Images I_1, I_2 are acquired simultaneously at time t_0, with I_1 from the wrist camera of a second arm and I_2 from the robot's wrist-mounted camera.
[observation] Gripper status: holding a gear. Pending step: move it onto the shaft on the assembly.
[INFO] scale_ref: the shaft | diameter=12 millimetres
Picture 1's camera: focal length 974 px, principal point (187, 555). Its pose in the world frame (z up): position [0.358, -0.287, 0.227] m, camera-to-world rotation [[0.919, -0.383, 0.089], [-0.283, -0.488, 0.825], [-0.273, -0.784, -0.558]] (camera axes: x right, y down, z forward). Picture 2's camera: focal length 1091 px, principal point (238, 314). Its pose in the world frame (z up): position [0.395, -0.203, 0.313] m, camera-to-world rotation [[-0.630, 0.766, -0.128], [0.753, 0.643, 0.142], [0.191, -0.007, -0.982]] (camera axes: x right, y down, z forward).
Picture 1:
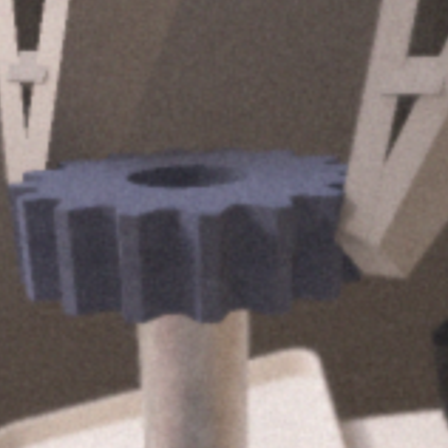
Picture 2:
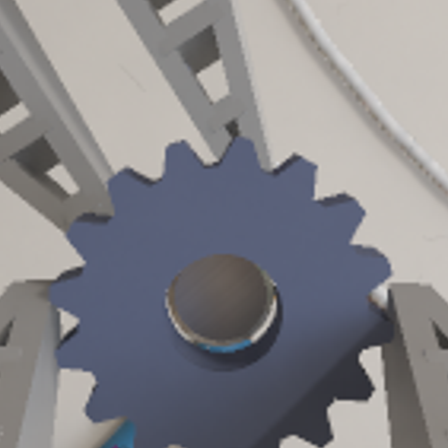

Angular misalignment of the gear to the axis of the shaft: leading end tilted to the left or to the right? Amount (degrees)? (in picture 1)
0°
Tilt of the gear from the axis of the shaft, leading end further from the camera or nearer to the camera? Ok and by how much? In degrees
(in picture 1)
0°
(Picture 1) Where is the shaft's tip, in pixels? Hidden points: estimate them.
(191, 282)
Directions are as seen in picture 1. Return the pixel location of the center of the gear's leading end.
(190, 271)
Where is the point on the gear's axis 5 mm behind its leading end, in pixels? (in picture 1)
(189, 222)
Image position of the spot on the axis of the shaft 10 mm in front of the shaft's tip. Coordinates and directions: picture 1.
(188, 183)
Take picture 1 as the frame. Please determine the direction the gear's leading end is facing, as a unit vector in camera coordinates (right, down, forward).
[0.03, 0.86, 0.52]
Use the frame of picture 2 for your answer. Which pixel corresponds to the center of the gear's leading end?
(221, 297)
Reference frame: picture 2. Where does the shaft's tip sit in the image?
(220, 295)
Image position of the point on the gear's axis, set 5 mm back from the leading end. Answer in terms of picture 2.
(222, 305)
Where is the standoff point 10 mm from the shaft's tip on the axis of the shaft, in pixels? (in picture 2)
(221, 311)
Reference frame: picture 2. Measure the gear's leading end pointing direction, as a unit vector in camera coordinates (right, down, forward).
[-0.03, -0.19, 0.98]
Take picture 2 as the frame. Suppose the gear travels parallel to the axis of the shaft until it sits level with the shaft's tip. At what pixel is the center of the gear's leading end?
(221, 296)
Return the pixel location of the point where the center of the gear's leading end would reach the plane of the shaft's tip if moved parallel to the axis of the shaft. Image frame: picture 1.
(191, 282)
